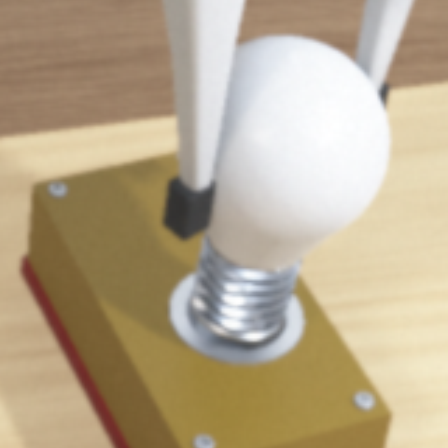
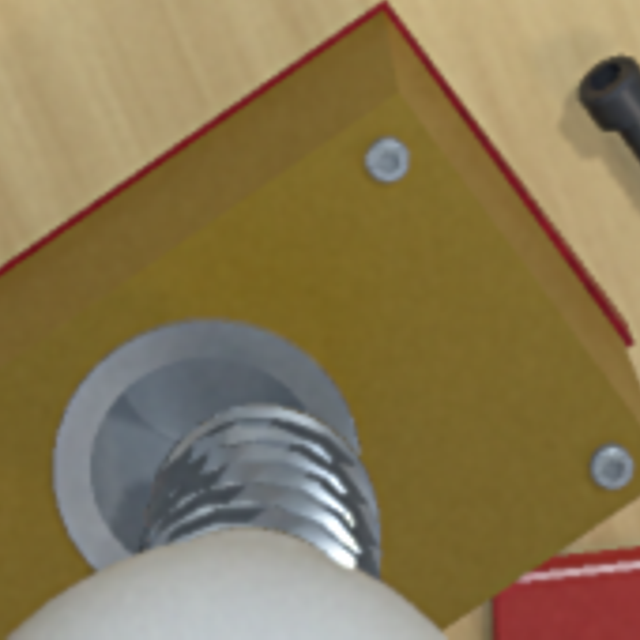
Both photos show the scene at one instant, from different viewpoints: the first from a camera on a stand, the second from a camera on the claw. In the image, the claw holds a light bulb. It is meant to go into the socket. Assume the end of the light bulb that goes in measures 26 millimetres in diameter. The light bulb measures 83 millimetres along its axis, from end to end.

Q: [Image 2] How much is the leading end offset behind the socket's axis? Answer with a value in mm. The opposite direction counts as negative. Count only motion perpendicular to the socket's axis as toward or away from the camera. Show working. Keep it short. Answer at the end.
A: Image 2: leading end at [264, 514], socket at [207, 469]
Image 1: leading end at [236, 308], socket at [236, 313]
Let g be the gap along the axis, d the offset away from image 2's camera, and s the offset to the right in image 2
s ≈ 6.7 mm
In image 2 it looks 4.0 mm out along the axis: 0.54 g + 0.84 d - 0.03 s = 4.0
In image 1 it looks 1.4 mm out along the axis: 0.71 g + 0.08 d - 0.7 s = 1.4
Solving: g = 8.6 mm, d = -0.6 mm
Final answer: -0.6
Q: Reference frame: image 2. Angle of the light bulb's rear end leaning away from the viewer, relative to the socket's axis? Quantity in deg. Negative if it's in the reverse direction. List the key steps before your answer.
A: If it were straight, the light bulb would be seen about 34° from end-on
It's seen about 29° from end-on
Its rear end leans 34 - 29 = 5° toward the viewer, so its leading end points away from the viewer
Final answer: -5
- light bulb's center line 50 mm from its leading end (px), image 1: [276, 163]
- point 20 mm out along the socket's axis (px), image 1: [244, 259]
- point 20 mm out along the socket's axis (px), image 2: [198, 586]
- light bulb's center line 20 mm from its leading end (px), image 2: [253, 627]
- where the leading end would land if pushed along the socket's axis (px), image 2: [265, 467]
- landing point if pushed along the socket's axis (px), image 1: [233, 331]
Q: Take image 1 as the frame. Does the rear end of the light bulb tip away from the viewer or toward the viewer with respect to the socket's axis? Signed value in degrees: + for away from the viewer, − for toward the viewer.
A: 2
